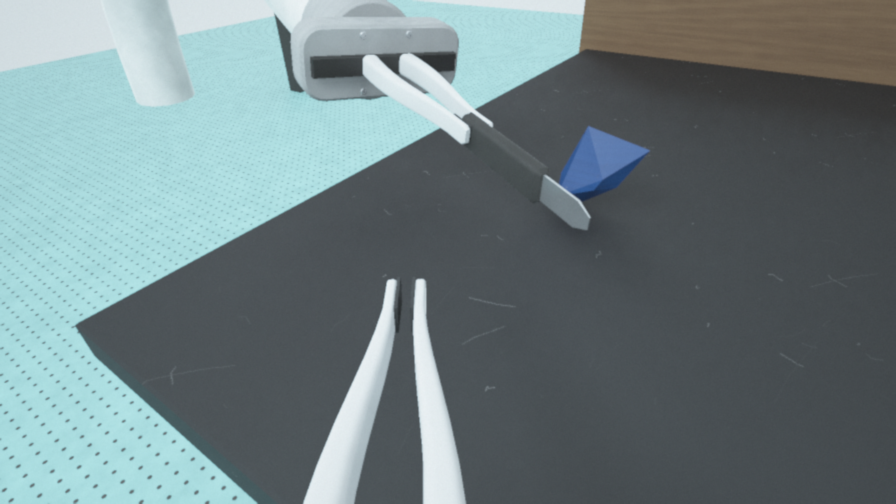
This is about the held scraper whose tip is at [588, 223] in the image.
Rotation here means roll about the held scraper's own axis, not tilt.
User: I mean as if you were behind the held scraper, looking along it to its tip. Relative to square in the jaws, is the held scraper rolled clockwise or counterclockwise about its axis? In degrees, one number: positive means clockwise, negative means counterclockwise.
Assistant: 6
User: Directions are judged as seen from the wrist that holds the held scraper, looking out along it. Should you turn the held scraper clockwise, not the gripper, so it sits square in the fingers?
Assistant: no
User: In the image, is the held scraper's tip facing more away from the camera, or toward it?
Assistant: toward
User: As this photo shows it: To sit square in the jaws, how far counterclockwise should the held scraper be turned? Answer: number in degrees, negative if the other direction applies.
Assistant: -6
